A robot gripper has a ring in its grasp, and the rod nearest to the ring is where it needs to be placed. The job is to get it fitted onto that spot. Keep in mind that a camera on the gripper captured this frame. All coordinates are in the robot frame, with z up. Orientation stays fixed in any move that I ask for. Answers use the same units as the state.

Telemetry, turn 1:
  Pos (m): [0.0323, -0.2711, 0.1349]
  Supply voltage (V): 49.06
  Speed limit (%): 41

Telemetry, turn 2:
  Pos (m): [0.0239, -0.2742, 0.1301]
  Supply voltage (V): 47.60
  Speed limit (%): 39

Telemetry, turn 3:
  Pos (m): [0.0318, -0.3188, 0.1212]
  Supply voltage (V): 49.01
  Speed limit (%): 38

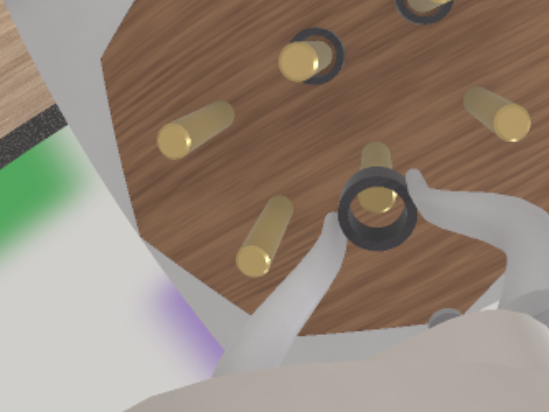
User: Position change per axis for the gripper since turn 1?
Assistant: [-0.0005, -0.0477, -0.0137]

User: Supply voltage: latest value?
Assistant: 49.01 V

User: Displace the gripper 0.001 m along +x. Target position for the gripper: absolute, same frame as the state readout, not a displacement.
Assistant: [0.0328, -0.3188, 0.1212]
